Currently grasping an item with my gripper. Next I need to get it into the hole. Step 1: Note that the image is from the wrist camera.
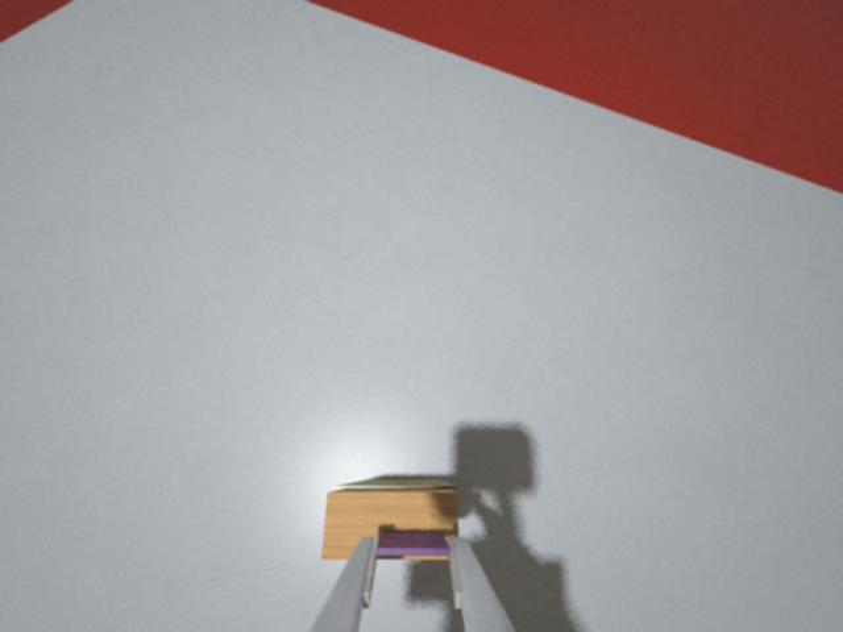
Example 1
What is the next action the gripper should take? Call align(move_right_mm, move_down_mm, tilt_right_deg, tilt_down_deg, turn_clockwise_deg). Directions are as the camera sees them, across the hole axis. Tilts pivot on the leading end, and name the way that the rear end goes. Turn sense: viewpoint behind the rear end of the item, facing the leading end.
align(0.0, -0.2, 0, 0, 0)

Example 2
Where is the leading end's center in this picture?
x=413, y=535

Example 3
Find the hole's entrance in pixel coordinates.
x=413, y=534

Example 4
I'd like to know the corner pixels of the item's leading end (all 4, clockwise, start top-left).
x=384, y=532, x=442, y=532, x=443, y=538, x=383, y=538

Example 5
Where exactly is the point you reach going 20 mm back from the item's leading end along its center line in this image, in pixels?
x=413, y=544

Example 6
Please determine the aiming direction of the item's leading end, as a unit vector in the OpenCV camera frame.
[0.00, 0.40, 0.92]

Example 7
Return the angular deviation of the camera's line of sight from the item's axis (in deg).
8.1°

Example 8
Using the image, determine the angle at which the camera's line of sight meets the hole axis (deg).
8.0°

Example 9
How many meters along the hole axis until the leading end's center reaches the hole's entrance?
Can't tell exactly when looking along the axis: probably 0.0000 to 0.0080 m. A look from the side would help.

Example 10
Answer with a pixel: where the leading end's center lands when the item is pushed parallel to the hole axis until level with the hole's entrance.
x=413, y=534
